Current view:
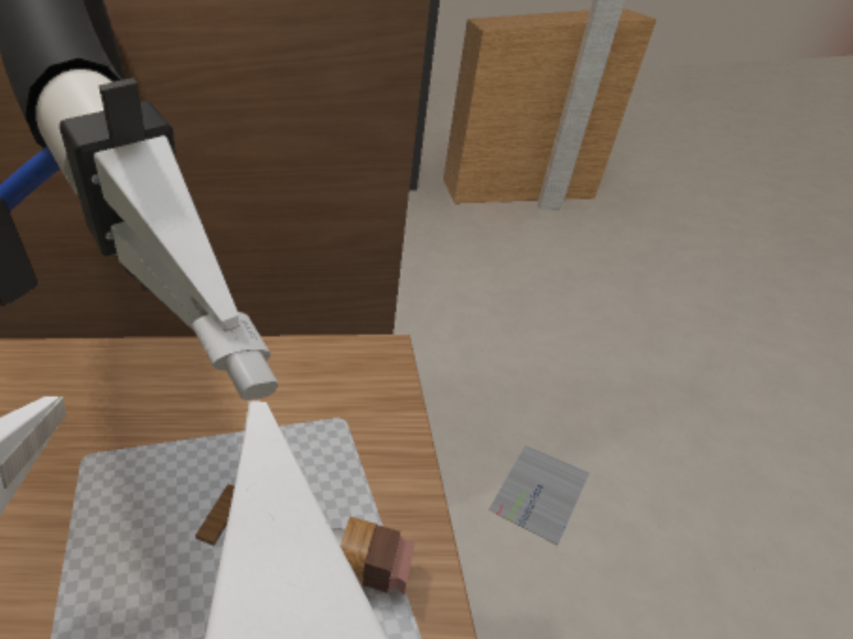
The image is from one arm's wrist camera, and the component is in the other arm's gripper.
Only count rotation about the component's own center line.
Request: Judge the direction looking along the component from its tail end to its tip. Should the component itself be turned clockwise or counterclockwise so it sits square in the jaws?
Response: Clockwise
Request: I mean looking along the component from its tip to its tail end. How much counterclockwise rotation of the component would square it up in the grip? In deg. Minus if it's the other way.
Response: 18
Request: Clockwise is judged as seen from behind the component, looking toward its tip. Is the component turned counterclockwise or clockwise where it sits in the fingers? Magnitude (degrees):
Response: Counterclockwise, 18°
